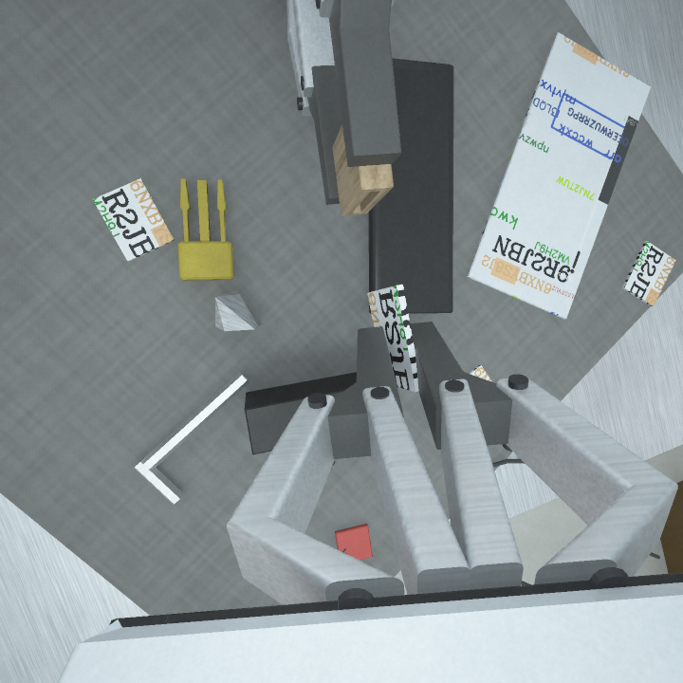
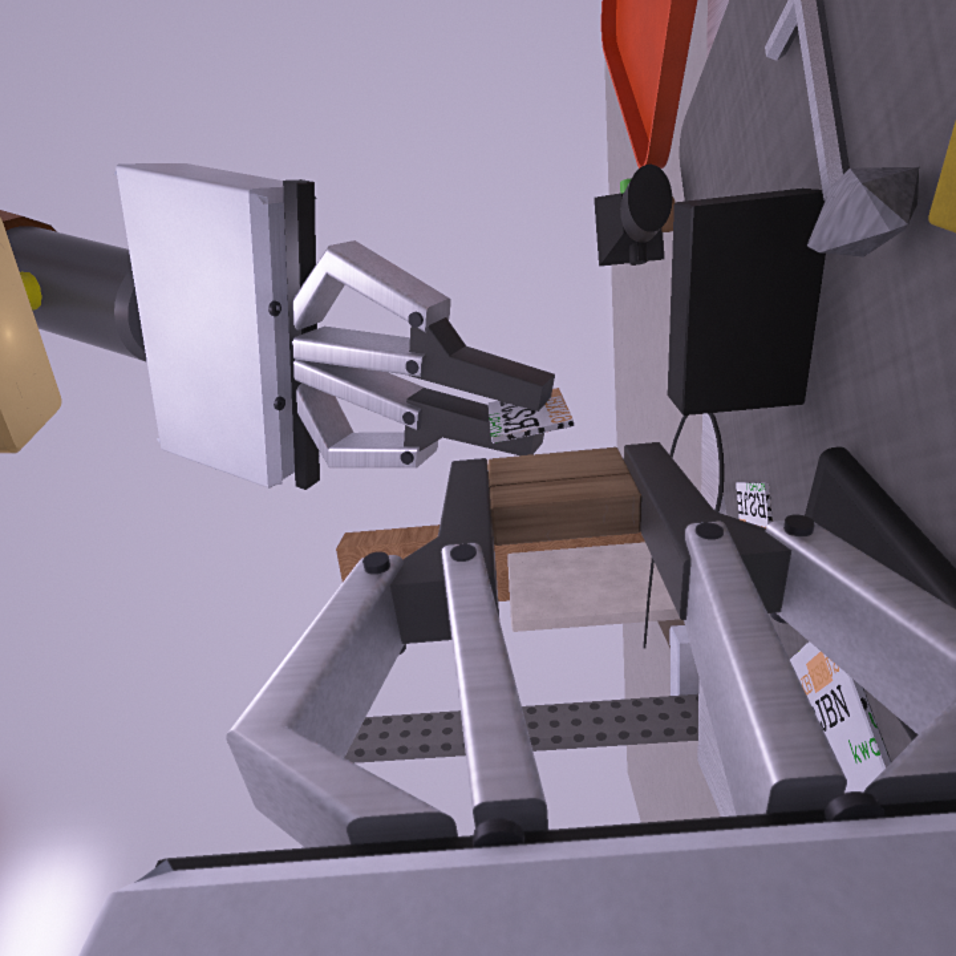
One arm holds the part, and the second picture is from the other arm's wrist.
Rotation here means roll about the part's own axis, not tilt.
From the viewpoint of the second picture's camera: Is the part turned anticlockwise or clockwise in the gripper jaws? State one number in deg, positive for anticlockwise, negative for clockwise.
19
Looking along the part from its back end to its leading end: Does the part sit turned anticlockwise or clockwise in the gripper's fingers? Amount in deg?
clockwise, 19°
